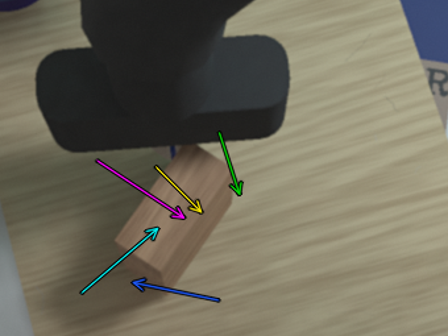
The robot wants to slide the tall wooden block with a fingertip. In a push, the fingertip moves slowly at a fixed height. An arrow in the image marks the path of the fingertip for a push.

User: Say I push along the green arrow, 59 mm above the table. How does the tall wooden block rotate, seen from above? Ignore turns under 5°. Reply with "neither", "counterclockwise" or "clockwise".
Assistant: clockwise
